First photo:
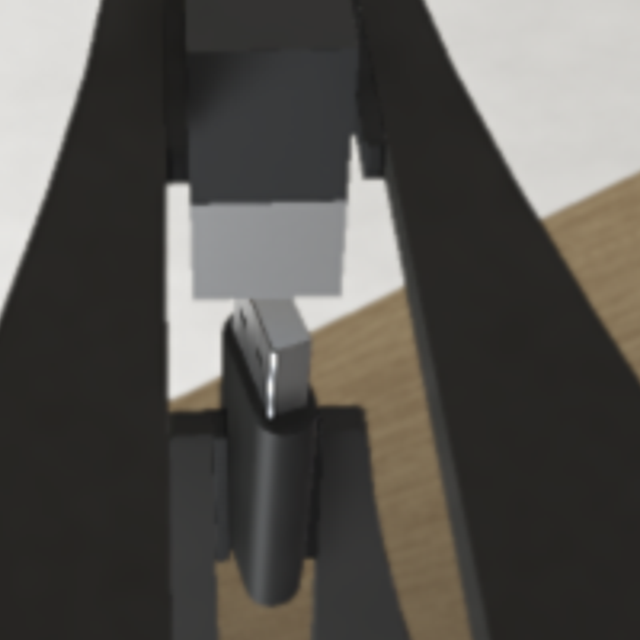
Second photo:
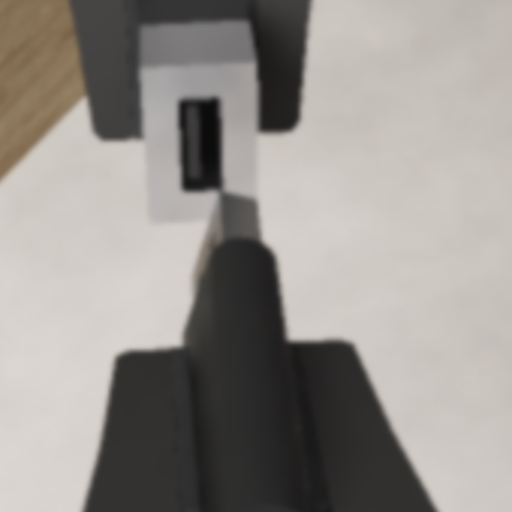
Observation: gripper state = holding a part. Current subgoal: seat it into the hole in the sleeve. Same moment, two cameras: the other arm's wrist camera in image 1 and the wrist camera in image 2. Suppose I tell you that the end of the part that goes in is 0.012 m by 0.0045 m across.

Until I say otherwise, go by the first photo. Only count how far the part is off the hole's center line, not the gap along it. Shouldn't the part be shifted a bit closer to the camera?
Yes
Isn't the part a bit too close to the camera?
No
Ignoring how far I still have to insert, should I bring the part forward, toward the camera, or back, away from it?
I should bring it forward.
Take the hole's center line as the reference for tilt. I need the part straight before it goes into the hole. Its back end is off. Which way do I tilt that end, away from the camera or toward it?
Toward the camera.
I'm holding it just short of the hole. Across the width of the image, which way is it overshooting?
To the right.
